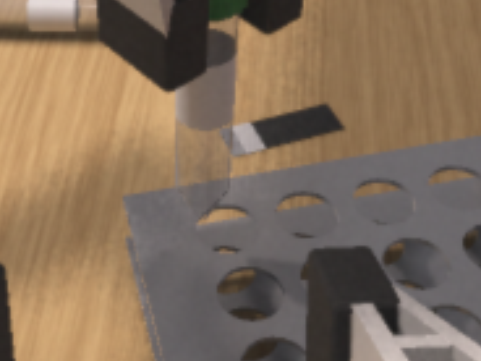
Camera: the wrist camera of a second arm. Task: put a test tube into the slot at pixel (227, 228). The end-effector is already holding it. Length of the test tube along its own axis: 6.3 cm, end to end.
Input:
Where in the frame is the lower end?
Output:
(202, 215)
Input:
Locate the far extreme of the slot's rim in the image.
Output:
(228, 204)
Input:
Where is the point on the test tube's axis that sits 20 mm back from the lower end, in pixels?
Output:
(203, 150)
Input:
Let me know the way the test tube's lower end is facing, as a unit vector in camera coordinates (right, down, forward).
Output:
[0.04, 0.70, 0.72]
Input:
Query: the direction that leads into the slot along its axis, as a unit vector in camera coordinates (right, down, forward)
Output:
[0.04, 0.70, 0.72]
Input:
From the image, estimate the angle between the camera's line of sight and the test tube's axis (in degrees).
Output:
41°
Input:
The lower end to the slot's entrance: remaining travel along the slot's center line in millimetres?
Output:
9.4 mm
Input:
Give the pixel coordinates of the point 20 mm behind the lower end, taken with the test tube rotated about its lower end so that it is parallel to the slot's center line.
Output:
(203, 150)
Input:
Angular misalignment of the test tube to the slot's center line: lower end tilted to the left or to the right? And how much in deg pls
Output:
0°
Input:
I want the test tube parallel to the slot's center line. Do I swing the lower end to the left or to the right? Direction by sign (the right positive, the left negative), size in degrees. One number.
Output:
0
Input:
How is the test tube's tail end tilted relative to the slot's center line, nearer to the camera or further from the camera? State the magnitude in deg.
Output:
0°
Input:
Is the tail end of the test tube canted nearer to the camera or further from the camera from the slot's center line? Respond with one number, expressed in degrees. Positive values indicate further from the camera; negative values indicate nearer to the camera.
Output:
0
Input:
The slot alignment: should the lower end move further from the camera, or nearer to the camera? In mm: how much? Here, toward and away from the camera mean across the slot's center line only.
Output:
Further, 4.6 mm
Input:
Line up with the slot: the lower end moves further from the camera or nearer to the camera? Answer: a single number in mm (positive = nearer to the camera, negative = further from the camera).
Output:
-4.6
